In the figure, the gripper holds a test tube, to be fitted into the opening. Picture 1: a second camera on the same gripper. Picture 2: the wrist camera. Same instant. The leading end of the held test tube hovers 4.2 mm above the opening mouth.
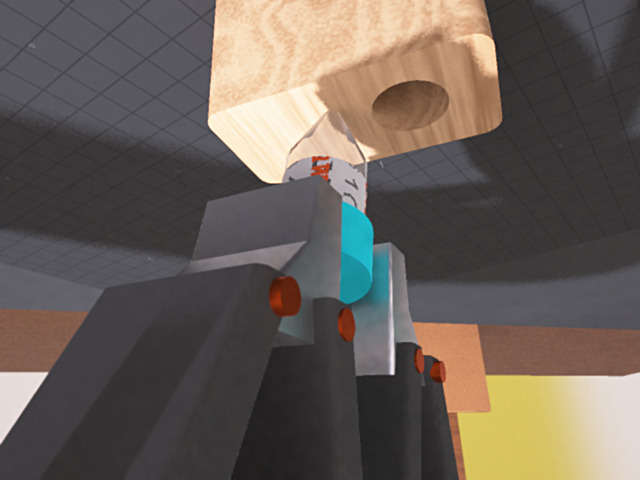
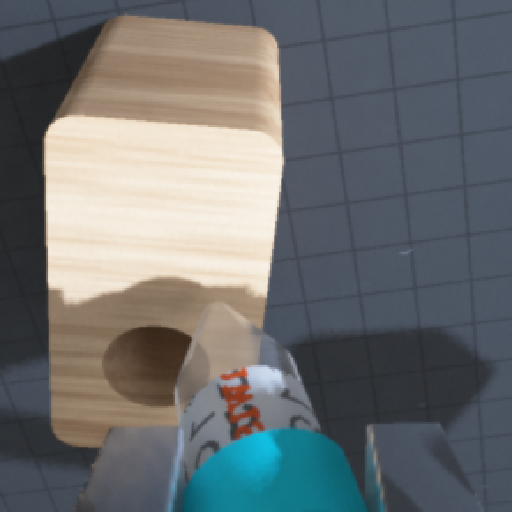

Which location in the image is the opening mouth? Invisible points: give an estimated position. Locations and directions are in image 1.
(410, 107)

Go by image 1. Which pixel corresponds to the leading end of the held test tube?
(332, 117)

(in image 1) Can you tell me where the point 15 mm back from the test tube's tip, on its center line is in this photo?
(326, 163)

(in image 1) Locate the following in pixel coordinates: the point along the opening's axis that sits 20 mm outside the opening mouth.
(419, 179)

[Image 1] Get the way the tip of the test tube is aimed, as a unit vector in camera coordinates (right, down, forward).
[0.09, -0.81, 0.58]

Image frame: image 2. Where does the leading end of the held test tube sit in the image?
(215, 312)

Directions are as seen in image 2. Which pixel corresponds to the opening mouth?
(156, 367)

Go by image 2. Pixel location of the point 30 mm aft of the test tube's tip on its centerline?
(260, 471)

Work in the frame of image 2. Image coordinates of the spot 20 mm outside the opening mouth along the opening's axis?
(139, 469)

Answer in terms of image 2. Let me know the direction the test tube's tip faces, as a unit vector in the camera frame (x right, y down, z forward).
[-0.24, -0.39, 0.89]

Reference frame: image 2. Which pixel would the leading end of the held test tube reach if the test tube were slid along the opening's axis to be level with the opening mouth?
(217, 294)

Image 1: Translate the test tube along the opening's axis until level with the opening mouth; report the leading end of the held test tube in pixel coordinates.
(331, 102)

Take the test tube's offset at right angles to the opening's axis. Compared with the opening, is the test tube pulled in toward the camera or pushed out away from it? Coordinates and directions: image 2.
Pulled in

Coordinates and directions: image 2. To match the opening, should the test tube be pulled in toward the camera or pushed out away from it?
Pushed out

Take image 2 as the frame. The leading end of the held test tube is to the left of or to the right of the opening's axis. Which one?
right

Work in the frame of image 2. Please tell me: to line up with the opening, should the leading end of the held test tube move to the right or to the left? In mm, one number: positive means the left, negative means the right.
9

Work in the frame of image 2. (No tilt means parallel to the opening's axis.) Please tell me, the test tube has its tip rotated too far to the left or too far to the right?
Too far to the left.

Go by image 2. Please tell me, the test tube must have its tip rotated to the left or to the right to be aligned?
To the right.

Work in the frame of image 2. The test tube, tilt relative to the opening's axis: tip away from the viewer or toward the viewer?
away

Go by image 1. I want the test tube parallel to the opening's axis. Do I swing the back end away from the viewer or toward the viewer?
away
